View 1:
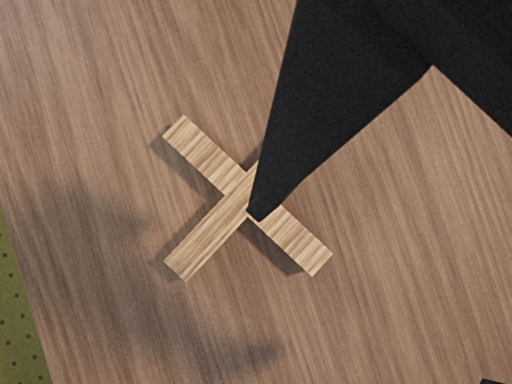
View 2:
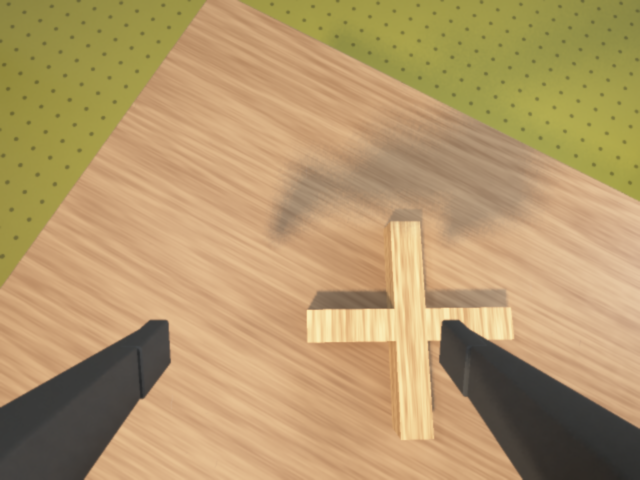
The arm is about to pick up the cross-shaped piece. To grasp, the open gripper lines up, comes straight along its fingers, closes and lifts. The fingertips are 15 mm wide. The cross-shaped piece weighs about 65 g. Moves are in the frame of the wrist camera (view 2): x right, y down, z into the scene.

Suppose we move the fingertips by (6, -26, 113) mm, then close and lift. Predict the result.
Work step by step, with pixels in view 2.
Open fingertips: (246, 257) and (394, 258)
Their height above the table: 8 mm
Way in: a finger hits the cross-shaped piece at (402, 276).
Answer: A finger hits the cross-shaped piece on the way in.
